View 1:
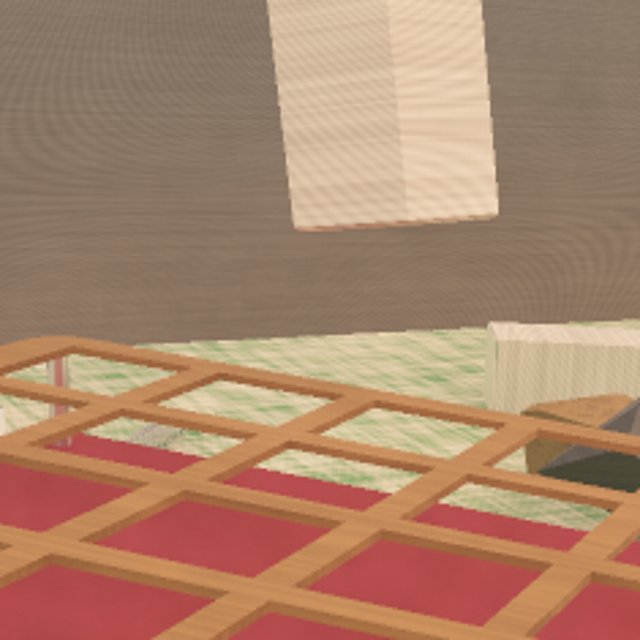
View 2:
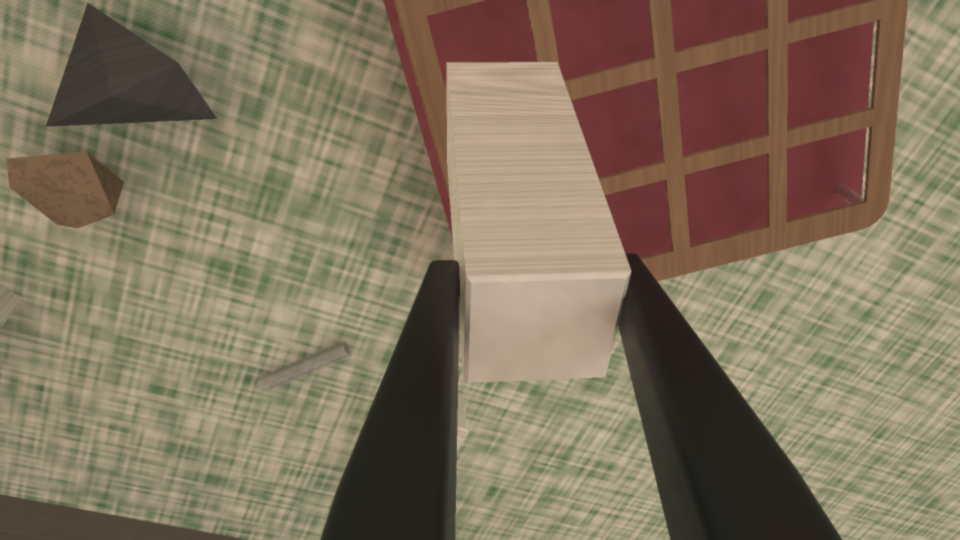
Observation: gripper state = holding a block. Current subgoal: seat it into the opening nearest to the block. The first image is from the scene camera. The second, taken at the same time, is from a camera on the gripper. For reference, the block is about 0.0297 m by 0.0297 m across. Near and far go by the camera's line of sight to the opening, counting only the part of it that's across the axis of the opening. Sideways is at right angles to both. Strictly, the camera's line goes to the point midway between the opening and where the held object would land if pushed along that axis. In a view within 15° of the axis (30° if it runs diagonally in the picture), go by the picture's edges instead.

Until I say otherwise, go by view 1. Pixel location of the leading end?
[398, 225]
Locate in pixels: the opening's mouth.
[410, 427]
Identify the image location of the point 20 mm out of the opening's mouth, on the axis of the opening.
[414, 334]
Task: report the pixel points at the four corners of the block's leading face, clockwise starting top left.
[300, 232], [389, 225], [493, 218], [408, 225]
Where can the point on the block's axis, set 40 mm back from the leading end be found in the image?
[377, 16]
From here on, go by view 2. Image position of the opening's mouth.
[486, 53]
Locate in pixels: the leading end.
[499, 110]
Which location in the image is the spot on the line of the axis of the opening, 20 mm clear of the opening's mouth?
[494, 68]
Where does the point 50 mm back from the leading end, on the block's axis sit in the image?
[520, 220]
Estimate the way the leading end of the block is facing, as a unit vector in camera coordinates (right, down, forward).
[-0.08, -0.67, 0.74]
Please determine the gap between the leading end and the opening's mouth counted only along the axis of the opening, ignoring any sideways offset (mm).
41.2 mm
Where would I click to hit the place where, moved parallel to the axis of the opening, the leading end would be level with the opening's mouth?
[483, 72]
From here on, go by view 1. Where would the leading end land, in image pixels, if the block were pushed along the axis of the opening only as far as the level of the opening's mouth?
[390, 420]
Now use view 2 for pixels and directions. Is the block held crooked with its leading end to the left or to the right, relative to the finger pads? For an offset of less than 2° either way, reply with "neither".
left
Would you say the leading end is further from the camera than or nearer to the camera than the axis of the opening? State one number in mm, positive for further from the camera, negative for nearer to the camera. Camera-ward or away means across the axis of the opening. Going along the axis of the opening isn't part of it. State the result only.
5.1
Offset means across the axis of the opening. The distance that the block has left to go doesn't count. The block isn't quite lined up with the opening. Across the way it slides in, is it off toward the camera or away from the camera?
away
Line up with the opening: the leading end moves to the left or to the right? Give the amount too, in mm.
right, 3.6 mm
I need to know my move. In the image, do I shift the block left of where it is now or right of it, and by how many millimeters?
Right of it, 3.6 mm
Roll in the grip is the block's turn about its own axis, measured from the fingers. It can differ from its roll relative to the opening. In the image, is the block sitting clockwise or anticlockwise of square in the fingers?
clockwise
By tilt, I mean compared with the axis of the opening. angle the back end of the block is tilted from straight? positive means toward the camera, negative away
-10°
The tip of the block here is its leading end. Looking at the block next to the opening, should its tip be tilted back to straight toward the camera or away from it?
Its tip should be tilted back away from the camera.
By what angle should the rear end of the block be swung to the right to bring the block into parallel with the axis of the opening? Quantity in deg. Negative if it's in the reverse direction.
6
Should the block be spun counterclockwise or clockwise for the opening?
Counterclockwise
